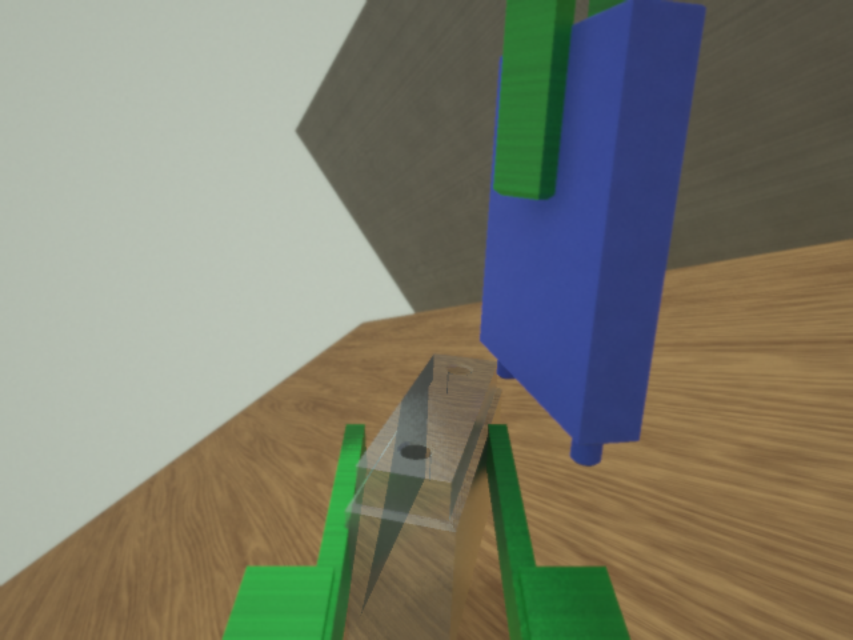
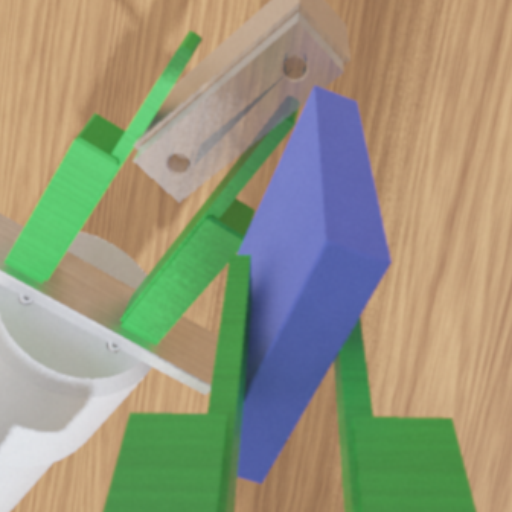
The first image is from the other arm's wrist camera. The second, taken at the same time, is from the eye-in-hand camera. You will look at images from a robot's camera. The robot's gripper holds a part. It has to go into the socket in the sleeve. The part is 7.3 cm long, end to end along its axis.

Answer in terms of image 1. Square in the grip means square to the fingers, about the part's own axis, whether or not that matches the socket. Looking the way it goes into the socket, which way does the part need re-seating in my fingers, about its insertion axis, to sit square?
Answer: Counterclockwise

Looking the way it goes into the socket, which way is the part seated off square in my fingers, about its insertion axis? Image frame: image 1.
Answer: Clockwise

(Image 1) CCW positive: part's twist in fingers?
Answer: -22°

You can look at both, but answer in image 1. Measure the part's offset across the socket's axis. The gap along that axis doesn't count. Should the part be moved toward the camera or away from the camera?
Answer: away from the camera

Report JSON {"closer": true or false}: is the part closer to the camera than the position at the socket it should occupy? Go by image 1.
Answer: {"closer": true}

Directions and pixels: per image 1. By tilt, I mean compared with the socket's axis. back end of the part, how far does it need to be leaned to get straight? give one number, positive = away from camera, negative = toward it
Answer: -2°

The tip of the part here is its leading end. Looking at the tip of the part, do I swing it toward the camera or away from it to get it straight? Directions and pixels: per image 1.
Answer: Away

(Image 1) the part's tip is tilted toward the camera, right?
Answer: yes

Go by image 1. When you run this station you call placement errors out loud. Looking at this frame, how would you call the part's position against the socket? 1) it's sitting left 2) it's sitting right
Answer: 2

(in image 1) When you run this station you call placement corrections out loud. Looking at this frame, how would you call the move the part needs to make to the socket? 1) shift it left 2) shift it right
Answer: 1

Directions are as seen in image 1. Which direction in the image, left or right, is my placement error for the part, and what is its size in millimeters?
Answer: Right, 21.4 mm

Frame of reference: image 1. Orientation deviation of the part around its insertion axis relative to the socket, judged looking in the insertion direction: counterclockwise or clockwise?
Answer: counterclockwise

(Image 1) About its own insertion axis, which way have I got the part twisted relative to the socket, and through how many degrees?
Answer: Counterclockwise, through 26 degrees.
